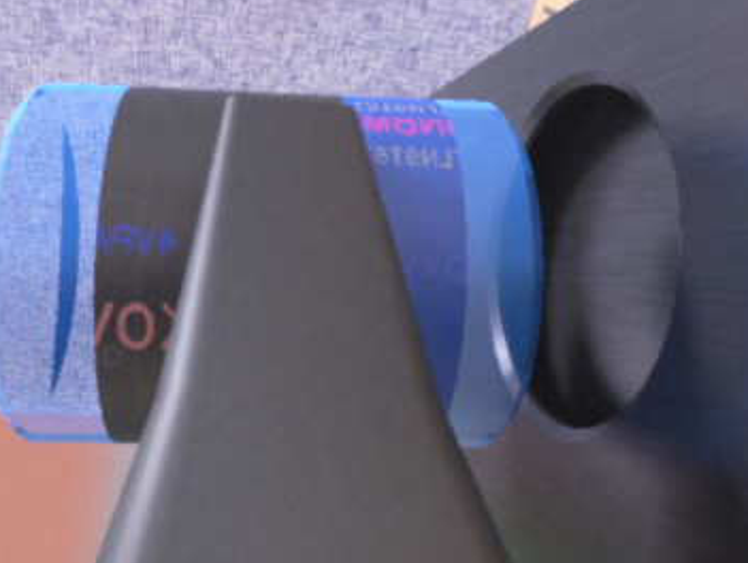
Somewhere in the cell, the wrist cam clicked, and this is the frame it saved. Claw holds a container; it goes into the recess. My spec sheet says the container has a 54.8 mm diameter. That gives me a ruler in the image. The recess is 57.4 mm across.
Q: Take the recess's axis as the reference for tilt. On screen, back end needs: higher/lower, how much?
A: Higher, 2.8°

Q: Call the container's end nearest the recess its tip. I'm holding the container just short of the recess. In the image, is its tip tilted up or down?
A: Up

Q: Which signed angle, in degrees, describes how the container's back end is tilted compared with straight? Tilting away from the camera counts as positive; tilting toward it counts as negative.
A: +4.8°

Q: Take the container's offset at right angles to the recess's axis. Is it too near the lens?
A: Yes

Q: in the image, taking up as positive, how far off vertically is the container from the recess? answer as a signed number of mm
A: -4 mm

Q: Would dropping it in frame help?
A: No

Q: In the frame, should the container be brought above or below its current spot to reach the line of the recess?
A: Above
